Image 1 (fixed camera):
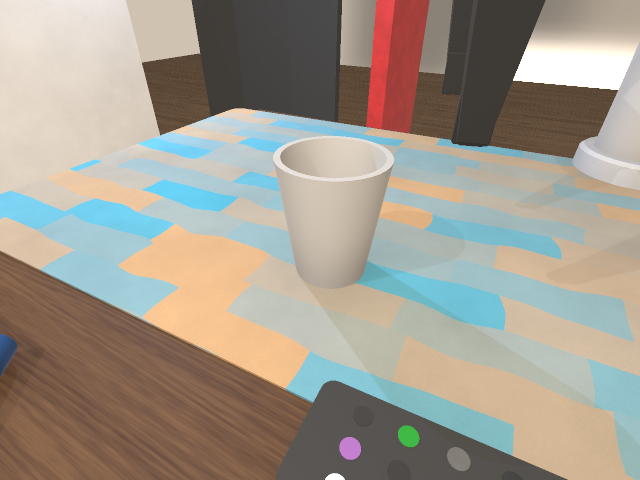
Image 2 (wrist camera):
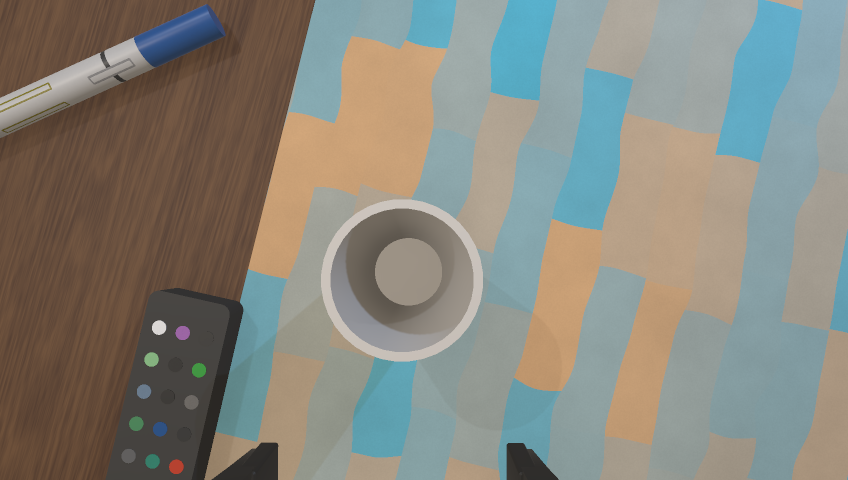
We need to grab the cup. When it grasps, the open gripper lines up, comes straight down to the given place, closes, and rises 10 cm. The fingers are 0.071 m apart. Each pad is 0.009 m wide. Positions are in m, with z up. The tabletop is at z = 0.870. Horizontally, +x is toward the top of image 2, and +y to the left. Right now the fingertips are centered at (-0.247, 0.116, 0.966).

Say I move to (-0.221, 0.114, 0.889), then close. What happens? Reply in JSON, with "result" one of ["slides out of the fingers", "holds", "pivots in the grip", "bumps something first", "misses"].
{"result": "slides out of the fingers"}

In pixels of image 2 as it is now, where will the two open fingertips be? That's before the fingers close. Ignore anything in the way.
(335, 332) and (480, 333)

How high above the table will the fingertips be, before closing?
0.019 m
